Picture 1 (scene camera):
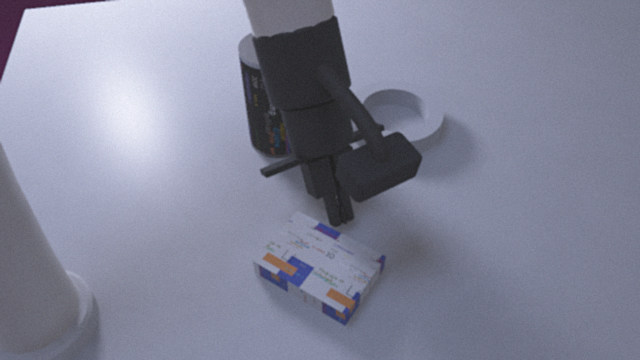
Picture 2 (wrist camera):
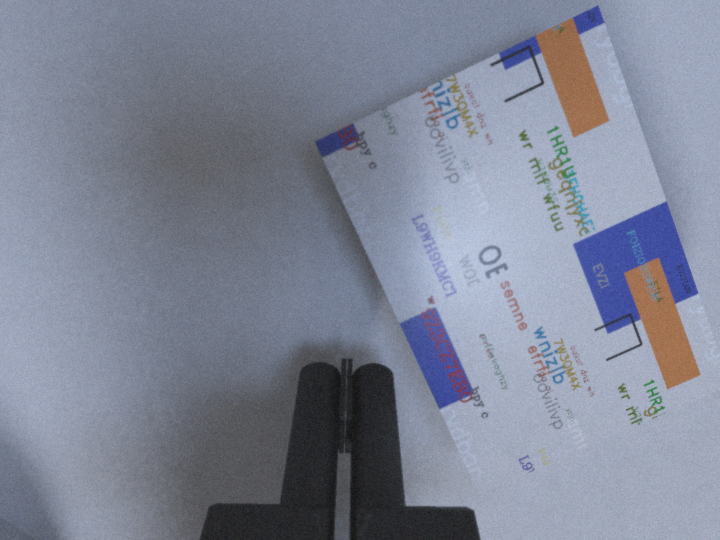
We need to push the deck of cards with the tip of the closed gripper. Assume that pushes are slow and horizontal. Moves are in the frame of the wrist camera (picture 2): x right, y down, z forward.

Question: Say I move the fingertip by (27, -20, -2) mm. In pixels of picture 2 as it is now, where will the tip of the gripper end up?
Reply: (447, 304)

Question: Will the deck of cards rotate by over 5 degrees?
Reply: No.

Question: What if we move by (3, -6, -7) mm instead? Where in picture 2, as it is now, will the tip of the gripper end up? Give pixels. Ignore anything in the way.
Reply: (356, 358)

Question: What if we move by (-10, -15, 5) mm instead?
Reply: (313, 320)

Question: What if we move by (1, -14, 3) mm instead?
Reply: (349, 324)
